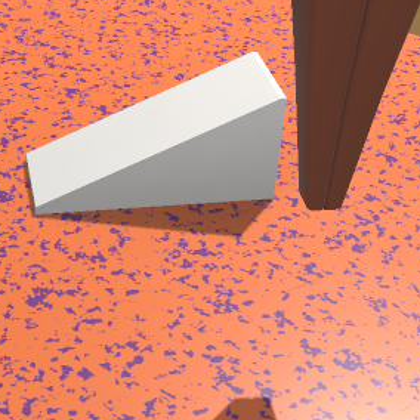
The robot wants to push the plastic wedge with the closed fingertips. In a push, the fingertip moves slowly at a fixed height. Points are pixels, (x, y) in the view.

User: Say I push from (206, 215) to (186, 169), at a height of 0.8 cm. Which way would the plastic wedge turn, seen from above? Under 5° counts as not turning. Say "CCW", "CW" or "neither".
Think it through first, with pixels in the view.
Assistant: In the view, it goes mostly up.
The center of mass is at (181, 144). Projected to the push's height, it's at (180, 157).
The push's line passes through the center of mass.
Pushing up, through the center of mass, slides it with almost no turn.
Answer: neither
